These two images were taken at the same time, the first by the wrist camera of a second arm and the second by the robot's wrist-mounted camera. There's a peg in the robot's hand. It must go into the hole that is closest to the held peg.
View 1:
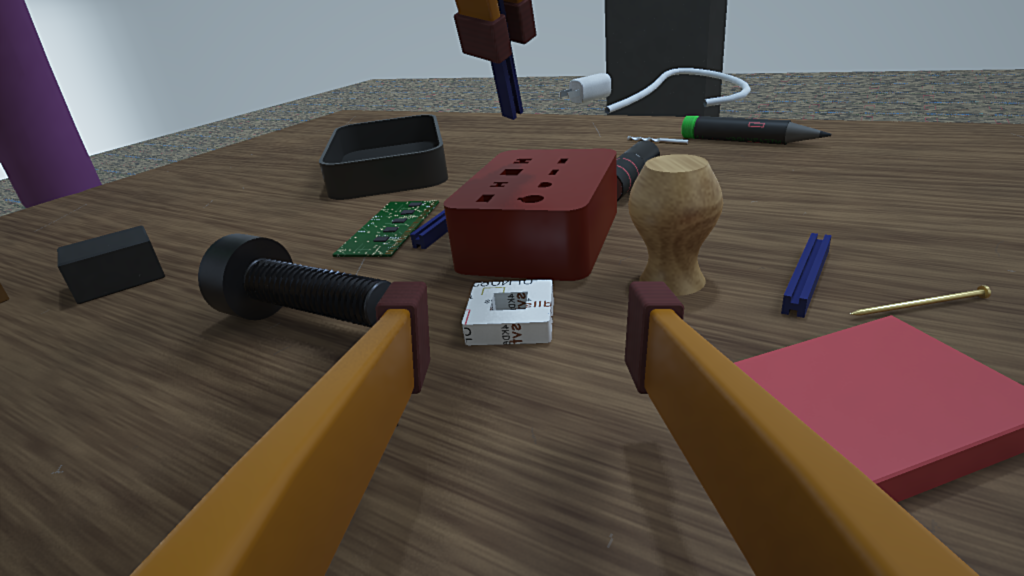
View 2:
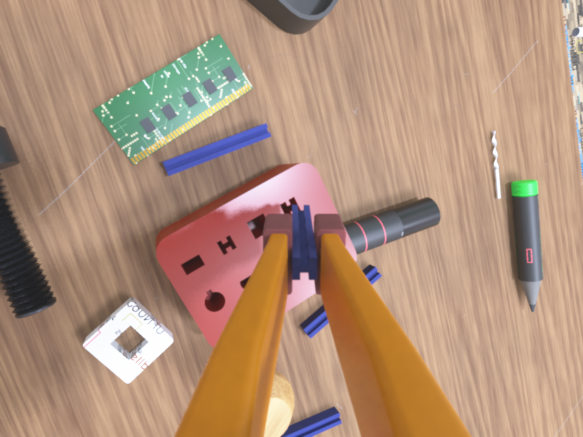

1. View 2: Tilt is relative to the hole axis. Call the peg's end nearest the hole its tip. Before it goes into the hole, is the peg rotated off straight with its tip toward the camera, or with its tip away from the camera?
It's rotated with its tip away from the camera.
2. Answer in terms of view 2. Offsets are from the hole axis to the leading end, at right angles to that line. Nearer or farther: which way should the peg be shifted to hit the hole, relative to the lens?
Farther
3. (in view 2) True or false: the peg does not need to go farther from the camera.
False
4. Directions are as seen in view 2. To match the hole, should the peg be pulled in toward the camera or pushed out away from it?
Pushed out
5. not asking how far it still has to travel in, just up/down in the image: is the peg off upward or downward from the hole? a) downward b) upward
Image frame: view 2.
a
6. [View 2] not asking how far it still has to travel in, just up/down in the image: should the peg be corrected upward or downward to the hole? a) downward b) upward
b
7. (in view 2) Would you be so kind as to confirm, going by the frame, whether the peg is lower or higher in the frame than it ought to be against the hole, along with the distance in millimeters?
Lower, 1.1 mm
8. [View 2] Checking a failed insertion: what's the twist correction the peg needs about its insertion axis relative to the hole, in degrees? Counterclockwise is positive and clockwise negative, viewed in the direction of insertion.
26°
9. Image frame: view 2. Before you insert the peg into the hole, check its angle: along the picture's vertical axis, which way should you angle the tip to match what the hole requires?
Down
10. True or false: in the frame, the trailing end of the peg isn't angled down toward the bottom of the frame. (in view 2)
False
